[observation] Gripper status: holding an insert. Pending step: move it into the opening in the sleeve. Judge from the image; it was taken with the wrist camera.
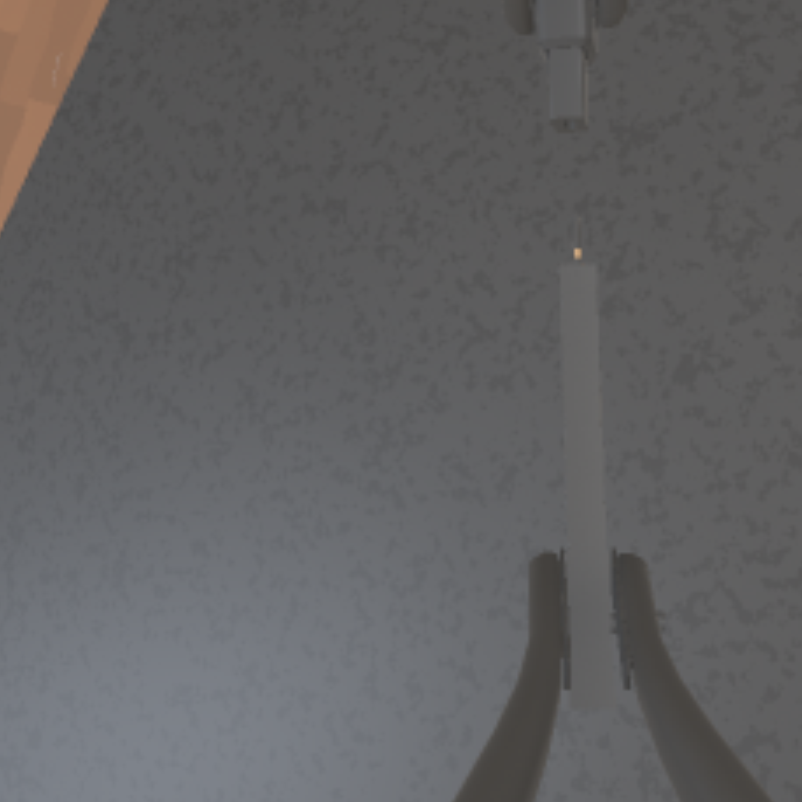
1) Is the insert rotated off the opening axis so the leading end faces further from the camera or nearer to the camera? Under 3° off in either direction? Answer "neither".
further
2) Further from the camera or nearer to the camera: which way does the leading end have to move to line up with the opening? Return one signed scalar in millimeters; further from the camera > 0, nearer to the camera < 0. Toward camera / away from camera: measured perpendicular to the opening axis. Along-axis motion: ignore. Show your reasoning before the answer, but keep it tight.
Leading end at (576, 217), opening at (569, 125)
Gap along the axis ≈ 12.1 mm
Pushed straight in, it lands at (574, 135)
Its miss has a component of 10.7 px further from the camera
Scale that way ≈ 1.98 px/mm
Offset = 10.7 / 1.98 = 5.4 mm
So: -5.4
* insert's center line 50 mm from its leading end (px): (587, 557)
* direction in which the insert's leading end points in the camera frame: [-0.02, -0.97, 0.23]
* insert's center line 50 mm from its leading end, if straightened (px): (585, 555)
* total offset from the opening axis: 5.4 mm
